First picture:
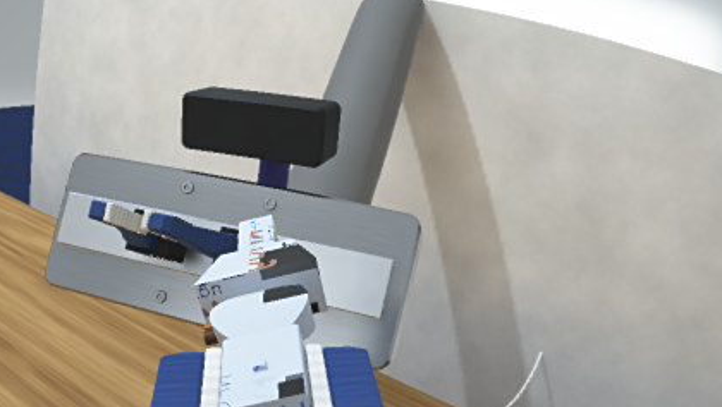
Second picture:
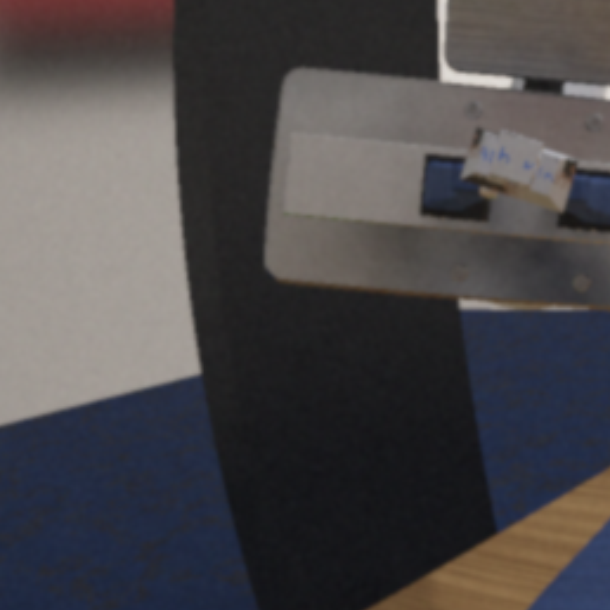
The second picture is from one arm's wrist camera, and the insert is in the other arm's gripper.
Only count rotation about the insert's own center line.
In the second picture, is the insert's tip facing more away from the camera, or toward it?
Toward
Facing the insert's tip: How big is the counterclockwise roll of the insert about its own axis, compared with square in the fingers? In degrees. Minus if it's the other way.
-12
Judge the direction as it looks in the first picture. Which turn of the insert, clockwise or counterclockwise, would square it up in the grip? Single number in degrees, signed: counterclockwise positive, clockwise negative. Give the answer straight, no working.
-12
